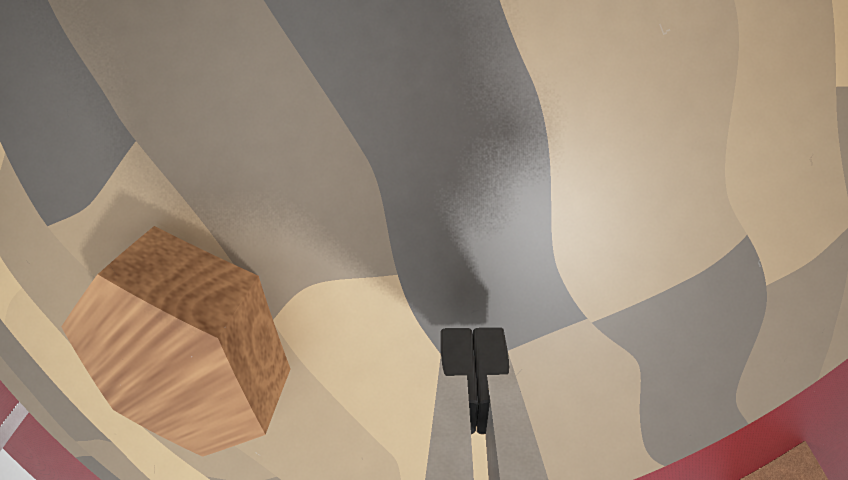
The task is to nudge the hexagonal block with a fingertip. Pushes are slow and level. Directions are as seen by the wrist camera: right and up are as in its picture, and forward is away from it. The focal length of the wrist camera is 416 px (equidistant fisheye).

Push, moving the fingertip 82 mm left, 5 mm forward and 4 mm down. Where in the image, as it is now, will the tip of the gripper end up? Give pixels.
[219, 345]

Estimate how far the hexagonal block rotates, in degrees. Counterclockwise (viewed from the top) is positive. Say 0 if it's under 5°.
0

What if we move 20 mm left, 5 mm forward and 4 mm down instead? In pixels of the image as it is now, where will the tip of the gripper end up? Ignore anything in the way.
[404, 352]

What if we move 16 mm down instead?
[470, 396]

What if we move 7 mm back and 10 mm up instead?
[474, 316]

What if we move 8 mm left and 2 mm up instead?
[442, 337]

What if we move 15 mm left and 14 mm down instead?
[420, 388]

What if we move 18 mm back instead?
[479, 362]
